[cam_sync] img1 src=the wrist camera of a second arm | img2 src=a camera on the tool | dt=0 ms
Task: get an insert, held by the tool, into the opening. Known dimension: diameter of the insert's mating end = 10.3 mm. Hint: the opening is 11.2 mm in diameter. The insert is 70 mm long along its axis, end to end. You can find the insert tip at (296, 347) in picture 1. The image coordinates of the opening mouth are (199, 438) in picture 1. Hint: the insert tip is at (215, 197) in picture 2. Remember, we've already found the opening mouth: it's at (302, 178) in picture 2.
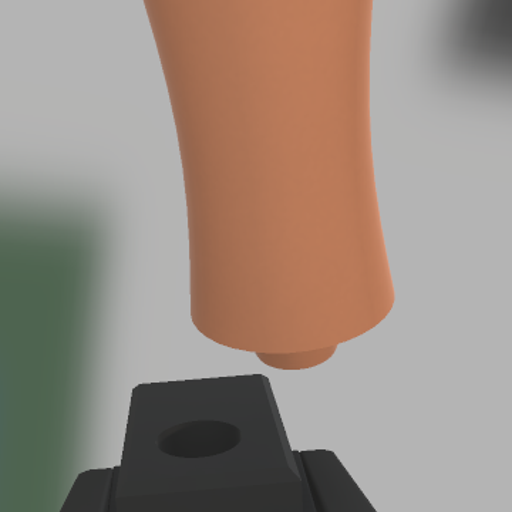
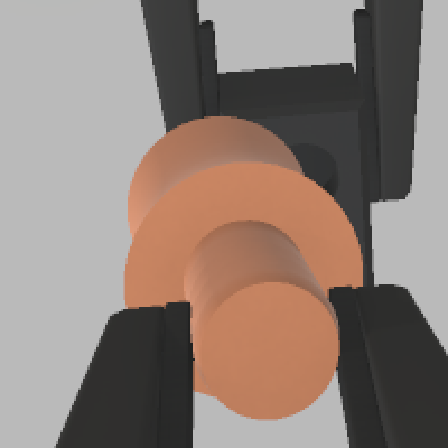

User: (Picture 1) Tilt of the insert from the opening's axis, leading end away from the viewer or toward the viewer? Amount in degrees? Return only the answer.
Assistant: Away, 13°
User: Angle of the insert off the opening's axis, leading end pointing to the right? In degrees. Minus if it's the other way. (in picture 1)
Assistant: 4
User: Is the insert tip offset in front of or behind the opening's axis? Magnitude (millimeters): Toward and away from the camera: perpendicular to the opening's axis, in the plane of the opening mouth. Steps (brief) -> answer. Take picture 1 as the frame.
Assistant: Picture 1: leading end at (296, 347), opening at (199, 438)
Picture 2: leading end at (215, 197), opening at (302, 178)
Let g be the gap along the axis, d the offset away from picture 1's camera, and s the offset to the right in picture 1
s ≈ 13.0 mm
In picture 1 it looks 9.8 mm out along the axis: 0.91 g + 0.42 d - 0.03 s = 9.8
In picture 2 it looks 0.3 mm out along the axis: 0.39 g + 0.91 d - 0.16 s = 0.3
Solving: g = 12.5 mm, d = -2.7 mm
Final answer: In front, 2.7 mm
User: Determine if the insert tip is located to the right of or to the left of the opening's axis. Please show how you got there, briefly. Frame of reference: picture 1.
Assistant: Leading end at (296, 347), opening at (199, 438)
Gap along the axis ≈ 12.4 mm
Pushed straight in, it lands at (300, 441)
Its miss has a component of 101.0 px to the right
Scale that way ≈ 7.79 px/mm
Offset = 101.0 / 7.79 = 13.0 mm
Final answer: Right
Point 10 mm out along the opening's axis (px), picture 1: (193, 365)
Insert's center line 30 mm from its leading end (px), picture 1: (270, 105)
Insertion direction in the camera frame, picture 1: [0.07, 0.97, 0.24]
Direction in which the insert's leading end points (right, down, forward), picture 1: [0.13, 0.89, 0.44]
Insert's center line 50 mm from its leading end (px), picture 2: (248, 289)
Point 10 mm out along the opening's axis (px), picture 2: (307, 205)
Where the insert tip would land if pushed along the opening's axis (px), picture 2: (215, 164)
